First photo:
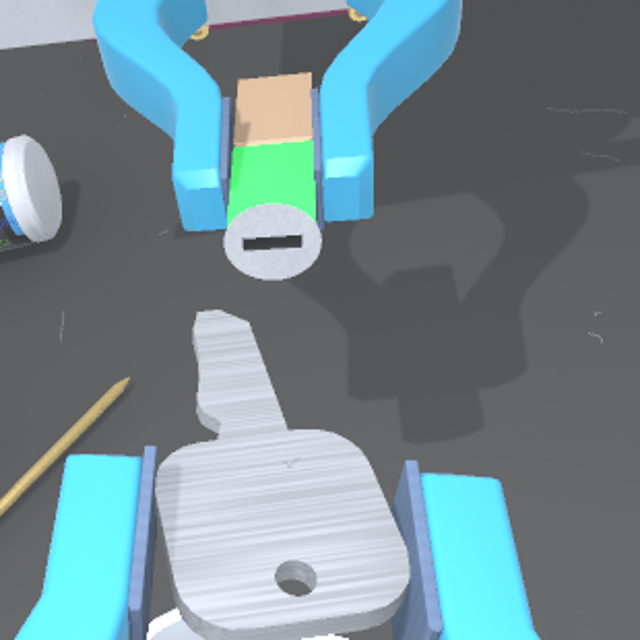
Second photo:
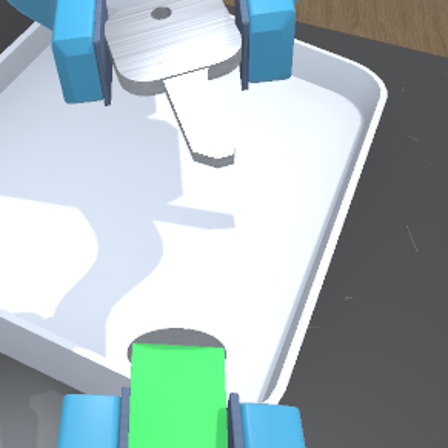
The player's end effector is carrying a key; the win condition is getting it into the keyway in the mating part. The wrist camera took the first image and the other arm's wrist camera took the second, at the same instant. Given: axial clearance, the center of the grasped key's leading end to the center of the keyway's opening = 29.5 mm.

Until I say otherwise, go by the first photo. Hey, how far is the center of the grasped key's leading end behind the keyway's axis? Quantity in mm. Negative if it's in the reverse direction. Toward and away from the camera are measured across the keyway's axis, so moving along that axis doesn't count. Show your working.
The first photo: tip at x=207, y=317, keyway at x=272, y=242
The second photo: tip at x=225, y=161, keyway at x=176, y=355
Let g be the gap along the axis, d the offset away from the first photo's camera, and s the offset to the right in the first photo
s ≈ -8.3 mm
In the first photo it looks 9.4 mm out along the axis: 0.62 g + 0.79 d + 0.04 s = 9.4
In the second photo it looks 31.0 mm out along the axis: 0.85 g - 0.52 d - 0.03 s = 31.0
Solving: g = 29.5 mm, d = -10.9 mm
Final answer: -10.9

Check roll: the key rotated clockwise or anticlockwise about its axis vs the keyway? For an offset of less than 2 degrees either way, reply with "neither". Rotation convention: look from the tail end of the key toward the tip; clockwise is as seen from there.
clockwise

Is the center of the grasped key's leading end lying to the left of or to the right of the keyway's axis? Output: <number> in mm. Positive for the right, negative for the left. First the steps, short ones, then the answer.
Tip at x=207, y=317, keyway at x=272, y=242
Gap along the axis ≈ 29.5 mm
Pushed straight in, it lands at x=220, y=182
Its miss has a component of 55.5 px to the left
Scale that way ≈ 6.67 px/mm
Offset = 55.5 / 6.67 = 8.3 mm
Final answer: -8.3

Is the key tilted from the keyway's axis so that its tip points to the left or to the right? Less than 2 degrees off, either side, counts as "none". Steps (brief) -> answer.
Tip at x=207, y=317
30 mm back along its center line: x=268, y=505
If it were straight, that would be at x=190, y=511
The difference has a component of 77.3 px to the right
At about 9.69 px/mm, that's 77.3 / 9.69 = 8.0 mm
Its tail end leans asin(8.0 / 30) = 15° that way, so its tip points to the left
Final answer: left
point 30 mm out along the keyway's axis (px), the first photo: x=269, y=383
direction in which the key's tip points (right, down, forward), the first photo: [-0.15, -0.68, 0.72]
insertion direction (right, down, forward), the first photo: [0.12, -0.71, 0.70]
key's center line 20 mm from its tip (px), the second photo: x=190, y=84
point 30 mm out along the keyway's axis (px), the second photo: x=176, y=208
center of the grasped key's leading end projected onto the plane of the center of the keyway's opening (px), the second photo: x=233, y=312

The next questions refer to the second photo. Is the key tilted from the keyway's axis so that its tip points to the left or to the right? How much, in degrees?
15 degrees right

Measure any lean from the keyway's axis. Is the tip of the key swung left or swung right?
It's swung right.

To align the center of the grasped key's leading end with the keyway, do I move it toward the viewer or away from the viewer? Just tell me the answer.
away

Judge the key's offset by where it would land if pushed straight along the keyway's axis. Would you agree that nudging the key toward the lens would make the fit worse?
Yes
